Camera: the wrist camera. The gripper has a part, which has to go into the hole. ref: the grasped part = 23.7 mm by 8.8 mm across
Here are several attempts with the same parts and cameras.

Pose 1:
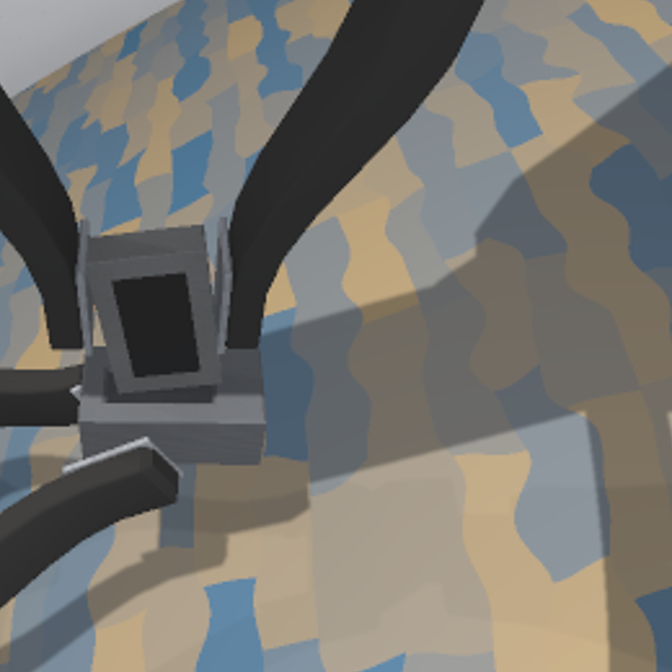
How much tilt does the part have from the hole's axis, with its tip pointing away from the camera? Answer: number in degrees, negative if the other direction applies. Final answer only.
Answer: -1
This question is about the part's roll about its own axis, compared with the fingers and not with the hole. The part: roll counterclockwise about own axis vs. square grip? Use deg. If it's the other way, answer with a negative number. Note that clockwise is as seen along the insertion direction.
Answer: 0
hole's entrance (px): [160, 384]
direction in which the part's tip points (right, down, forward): [0.12, 0.60, 0.79]

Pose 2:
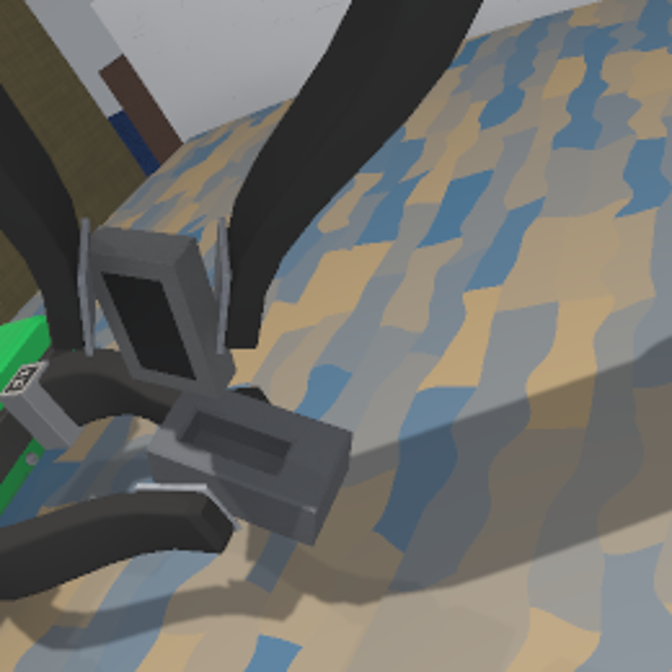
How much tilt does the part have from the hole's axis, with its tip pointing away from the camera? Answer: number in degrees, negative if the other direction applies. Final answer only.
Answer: -5
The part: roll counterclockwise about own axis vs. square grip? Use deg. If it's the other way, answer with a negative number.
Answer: -31
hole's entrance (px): [235, 439]
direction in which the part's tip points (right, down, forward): [0.26, 0.61, 0.75]

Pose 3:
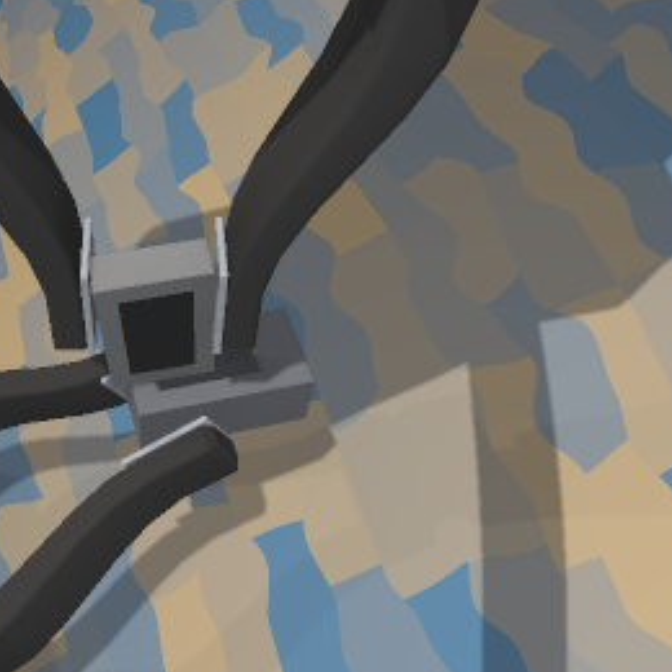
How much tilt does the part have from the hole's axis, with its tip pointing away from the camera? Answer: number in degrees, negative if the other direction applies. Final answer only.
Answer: 7
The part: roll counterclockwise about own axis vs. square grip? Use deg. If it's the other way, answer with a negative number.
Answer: 9
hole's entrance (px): [205, 362]
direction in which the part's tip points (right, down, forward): [0.04, 0.40, 0.92]

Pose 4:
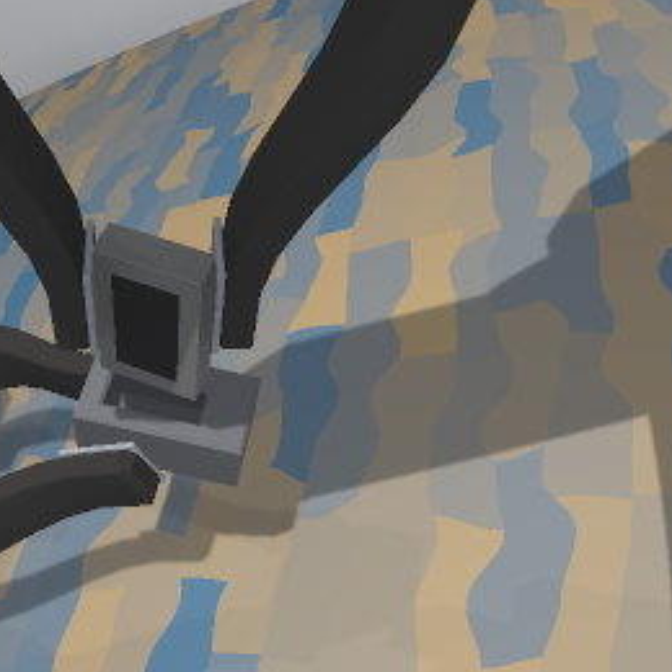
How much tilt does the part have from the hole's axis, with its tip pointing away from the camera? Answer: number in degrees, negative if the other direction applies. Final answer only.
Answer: 0
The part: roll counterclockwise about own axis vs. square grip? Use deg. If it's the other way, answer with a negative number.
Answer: -25
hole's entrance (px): [155, 396]
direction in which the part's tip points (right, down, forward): [-0.02, 0.51, 0.86]

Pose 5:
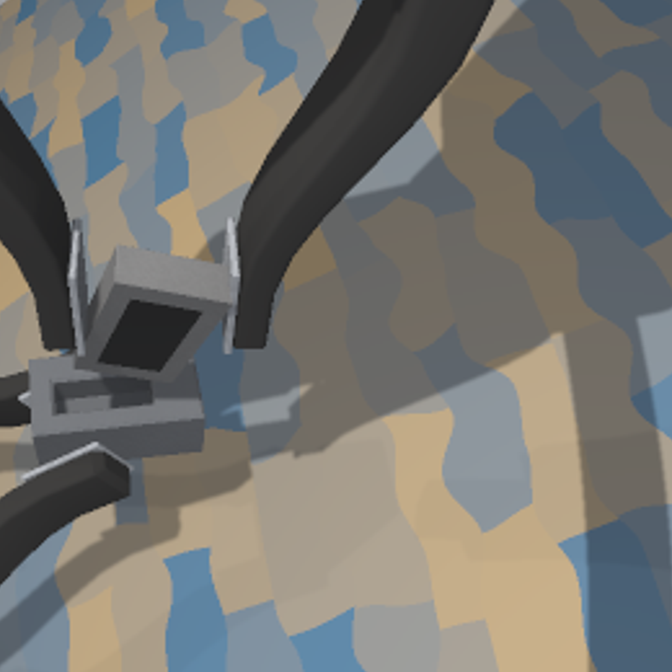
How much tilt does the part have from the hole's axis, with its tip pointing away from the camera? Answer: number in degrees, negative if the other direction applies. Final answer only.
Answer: 12
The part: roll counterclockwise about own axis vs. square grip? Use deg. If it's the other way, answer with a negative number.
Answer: -2
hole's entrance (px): [102, 391]
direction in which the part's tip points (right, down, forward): [-0.32, 0.33, 0.89]

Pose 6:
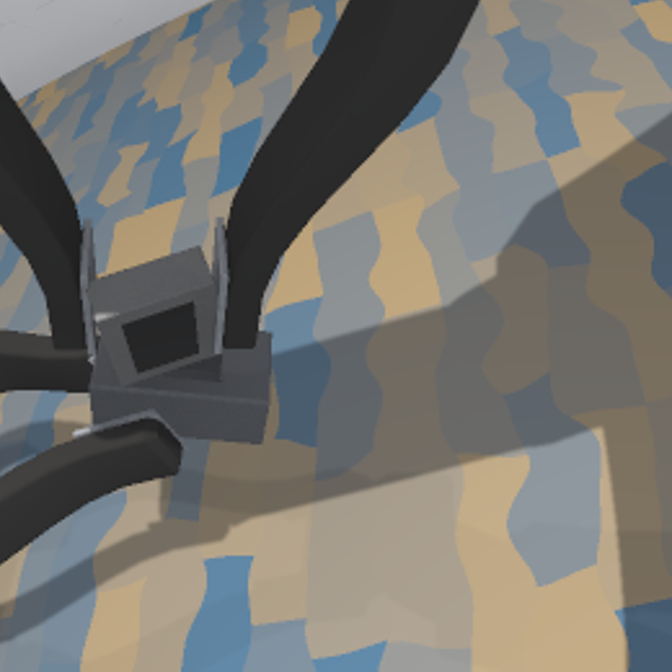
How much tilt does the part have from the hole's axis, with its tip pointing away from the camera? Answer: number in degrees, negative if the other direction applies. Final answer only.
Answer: 21
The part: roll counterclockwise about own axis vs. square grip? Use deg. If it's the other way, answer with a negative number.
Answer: 17
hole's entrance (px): [171, 359]
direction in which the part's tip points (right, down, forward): [0.06, 0.24, 0.97]

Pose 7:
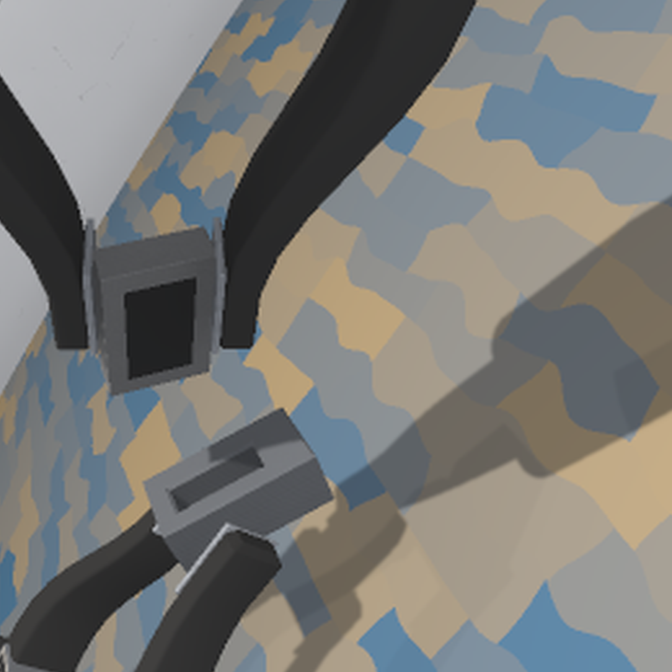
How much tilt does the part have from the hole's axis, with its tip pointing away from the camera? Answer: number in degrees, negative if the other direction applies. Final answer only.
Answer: 26
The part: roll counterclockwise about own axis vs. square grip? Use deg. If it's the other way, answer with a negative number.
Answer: 17
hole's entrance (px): [215, 476]
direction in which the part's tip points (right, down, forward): [-0.02, 0.51, 0.86]

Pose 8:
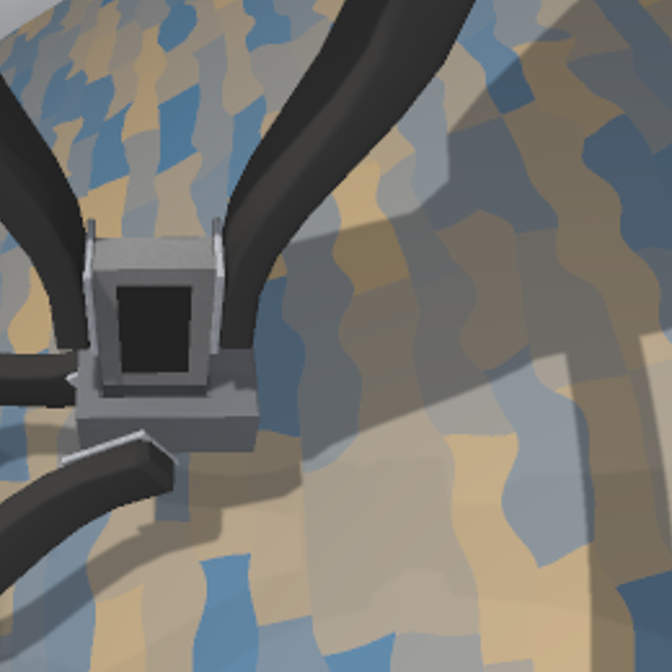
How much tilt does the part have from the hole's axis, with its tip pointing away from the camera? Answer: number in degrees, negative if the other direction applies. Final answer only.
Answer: 0
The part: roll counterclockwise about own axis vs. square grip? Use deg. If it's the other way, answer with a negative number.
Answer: 0
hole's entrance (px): [154, 378]
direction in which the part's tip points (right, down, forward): [-0.02, 0.51, 0.86]
